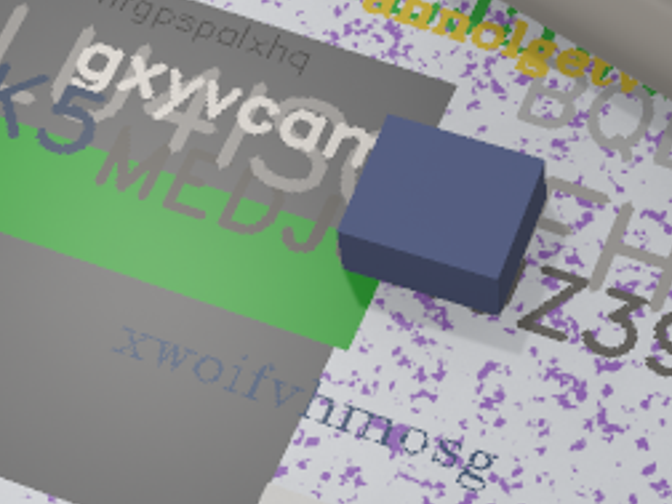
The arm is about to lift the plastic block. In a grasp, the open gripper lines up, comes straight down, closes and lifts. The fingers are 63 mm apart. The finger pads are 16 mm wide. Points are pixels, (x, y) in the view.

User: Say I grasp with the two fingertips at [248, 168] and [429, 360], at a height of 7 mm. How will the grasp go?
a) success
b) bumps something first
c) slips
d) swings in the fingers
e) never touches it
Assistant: c
